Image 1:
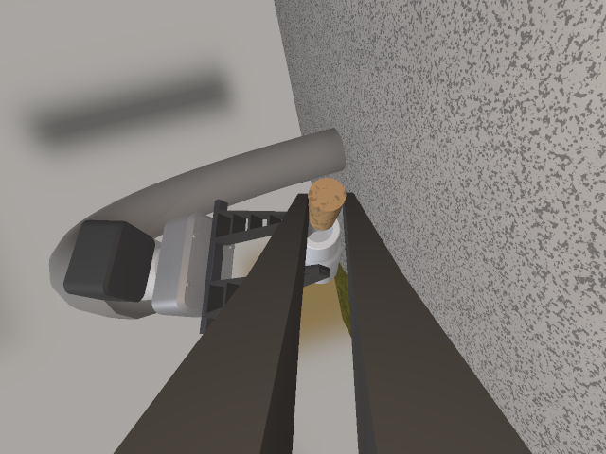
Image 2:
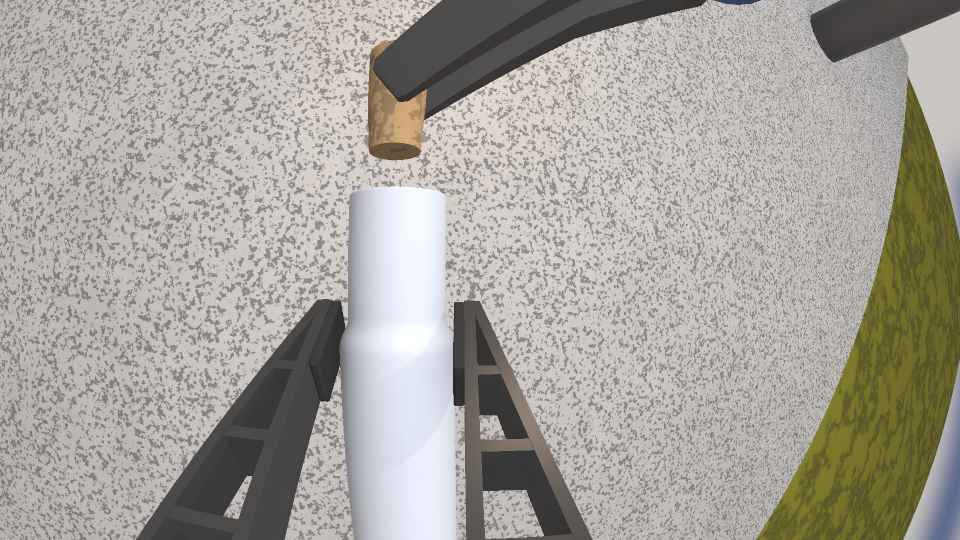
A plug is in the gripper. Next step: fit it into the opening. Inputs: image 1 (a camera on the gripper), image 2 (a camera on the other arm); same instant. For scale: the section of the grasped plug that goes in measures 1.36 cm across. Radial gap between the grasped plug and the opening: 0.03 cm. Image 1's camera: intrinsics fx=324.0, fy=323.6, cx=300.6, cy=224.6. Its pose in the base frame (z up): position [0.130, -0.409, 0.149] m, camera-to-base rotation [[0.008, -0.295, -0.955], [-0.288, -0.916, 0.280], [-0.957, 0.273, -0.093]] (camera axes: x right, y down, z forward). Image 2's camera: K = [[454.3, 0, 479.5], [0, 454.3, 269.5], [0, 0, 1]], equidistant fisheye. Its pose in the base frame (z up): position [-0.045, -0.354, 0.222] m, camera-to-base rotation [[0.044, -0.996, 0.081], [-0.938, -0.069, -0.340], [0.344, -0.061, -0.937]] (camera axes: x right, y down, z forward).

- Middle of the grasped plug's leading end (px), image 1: (322, 218)
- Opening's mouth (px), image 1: (318, 228)
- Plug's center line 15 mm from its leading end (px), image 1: (324, 205)
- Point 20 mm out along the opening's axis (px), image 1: (317, 213)
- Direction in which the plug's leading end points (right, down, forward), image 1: [-0.02, 0.35, 0.94]
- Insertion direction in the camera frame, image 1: [0.07, 0.34, 0.94]
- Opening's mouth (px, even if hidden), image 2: (397, 195)
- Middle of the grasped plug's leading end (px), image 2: (394, 151)
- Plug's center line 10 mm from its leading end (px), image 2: (396, 111)
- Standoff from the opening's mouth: 10.3 mm
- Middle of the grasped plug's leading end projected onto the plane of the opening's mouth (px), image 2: (393, 196)
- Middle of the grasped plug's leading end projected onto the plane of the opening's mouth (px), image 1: (322, 226)
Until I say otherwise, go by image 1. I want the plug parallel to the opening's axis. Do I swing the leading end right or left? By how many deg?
5° right
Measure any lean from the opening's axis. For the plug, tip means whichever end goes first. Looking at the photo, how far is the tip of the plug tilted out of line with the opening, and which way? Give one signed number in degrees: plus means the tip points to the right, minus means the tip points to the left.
-5°
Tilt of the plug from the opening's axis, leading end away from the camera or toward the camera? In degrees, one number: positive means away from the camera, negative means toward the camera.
-1
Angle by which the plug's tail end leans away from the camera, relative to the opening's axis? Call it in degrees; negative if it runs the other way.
1
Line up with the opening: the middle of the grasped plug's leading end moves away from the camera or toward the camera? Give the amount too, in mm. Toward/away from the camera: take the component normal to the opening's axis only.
1.2 mm toward
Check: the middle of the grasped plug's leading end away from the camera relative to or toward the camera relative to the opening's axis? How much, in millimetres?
1.2 mm away
